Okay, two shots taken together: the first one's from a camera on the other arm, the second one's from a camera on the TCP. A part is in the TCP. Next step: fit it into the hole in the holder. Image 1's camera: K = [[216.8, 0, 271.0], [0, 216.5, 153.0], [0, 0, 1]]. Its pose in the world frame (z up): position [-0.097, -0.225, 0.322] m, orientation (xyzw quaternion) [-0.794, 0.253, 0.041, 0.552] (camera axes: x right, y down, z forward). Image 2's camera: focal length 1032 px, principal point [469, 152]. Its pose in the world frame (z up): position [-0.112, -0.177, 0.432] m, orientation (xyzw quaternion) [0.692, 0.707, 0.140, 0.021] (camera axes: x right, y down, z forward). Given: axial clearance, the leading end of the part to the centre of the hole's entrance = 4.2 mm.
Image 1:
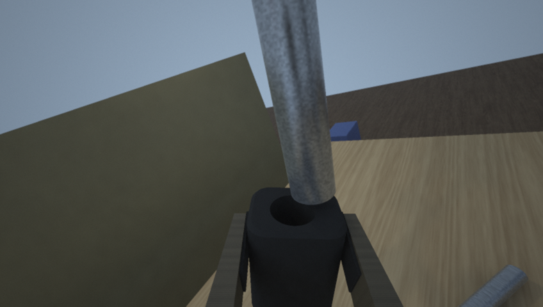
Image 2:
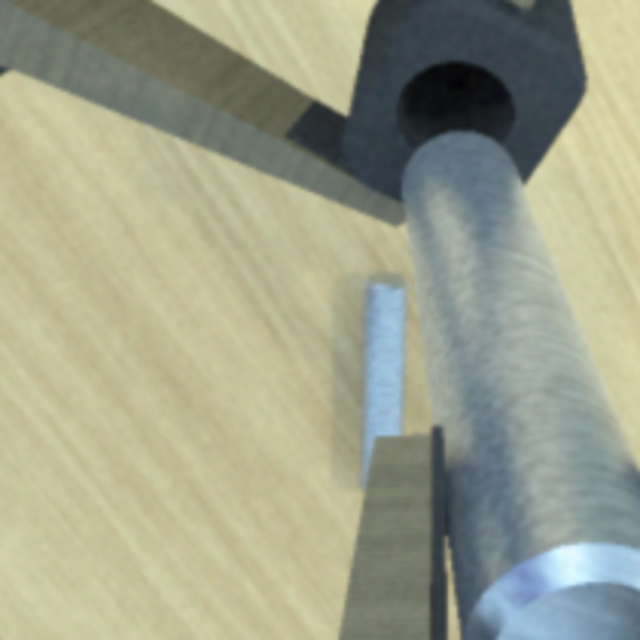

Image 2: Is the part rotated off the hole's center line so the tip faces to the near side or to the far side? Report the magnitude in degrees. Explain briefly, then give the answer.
Tip at [459, 181]
50 mm back along its center line: [499, 333]
If it were straight, that would be at [455, 390]
The difference has a component of 51.3 px to the near side
At about 5.82 px/mm, that's 51.3 / 5.82 = 8.8 mm
Its tail end leans asin(8.8 / 50) = 10° that way, so its tip points to the far side
So: far side, 10°
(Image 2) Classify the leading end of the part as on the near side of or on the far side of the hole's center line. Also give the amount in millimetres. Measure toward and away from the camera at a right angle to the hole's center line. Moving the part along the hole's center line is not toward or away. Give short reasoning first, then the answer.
Image 2: tip at [459, 181], hole at [455, 114]
Image 1: tip at [313, 194], hole at [292, 209]
Let g be the gap along the axis, d the offset away from image 2's camera, and s the offset to the right in image 2
s ≈ 0.8 mm
In image 2 it looks 11.6 mm out along the axis: 0.49 g + 0.87 d = 11.6
In image 1 it looks 7.3 mm out along the axis: 0.77 g + 0.34 d + 0.54 s = 7.3
Solving: g = 4.0 mm, d = 11.1 mm
So: far side, 11.1 mm
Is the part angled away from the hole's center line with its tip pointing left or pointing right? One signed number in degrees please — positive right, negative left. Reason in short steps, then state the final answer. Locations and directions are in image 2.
Tip at [459, 181]
50 mm back along its center line: [499, 333]
If it were straight, that would be at [455, 390]
The difference has a component of 42.1 px right
At about 7.77 px/mm, that's 42.1 / 7.77 = 5.4 mm
Its tail end leans asin(5.4 / 50) = 6° that way, so its tip points left
So: -6
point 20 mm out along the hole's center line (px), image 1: [295, 169]
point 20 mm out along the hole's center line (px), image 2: [454, 178]
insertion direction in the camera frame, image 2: [0.00, -0.52, 0.86]
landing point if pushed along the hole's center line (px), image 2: [459, 169]
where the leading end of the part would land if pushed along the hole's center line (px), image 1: [312, 201]
